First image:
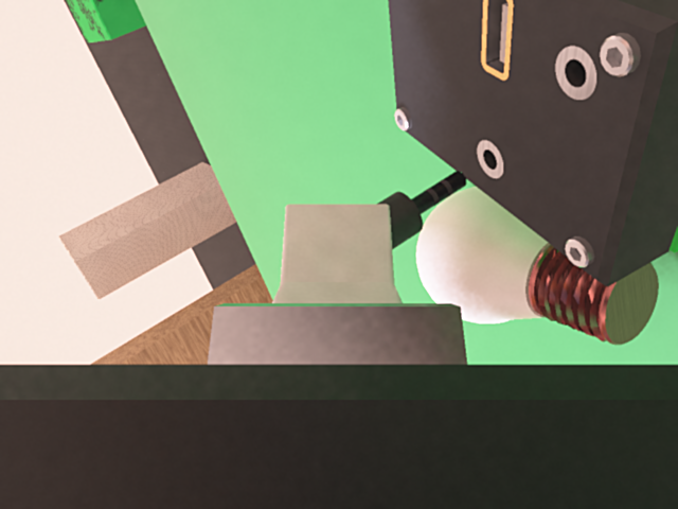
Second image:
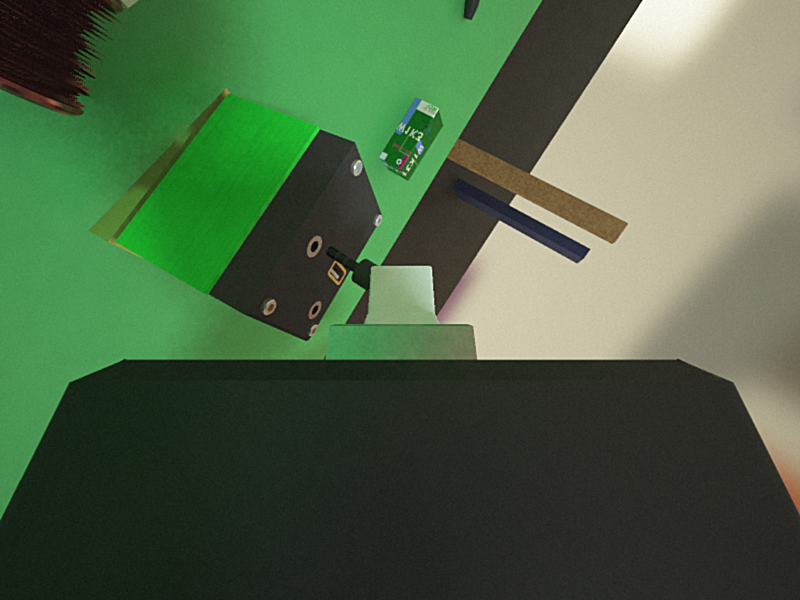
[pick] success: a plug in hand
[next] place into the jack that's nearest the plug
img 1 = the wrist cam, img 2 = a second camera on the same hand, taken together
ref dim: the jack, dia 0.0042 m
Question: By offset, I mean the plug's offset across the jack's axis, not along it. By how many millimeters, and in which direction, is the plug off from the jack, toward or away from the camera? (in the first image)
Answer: 1.6 mm away from the camera

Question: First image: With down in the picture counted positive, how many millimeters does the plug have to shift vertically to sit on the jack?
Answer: -0.8 mm

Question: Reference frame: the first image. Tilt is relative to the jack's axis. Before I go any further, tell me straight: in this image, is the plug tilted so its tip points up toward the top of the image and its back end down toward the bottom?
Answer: Yes

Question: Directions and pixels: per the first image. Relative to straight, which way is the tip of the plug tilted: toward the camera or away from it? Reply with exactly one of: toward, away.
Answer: away

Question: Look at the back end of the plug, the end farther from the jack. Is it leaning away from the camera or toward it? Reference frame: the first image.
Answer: Toward it
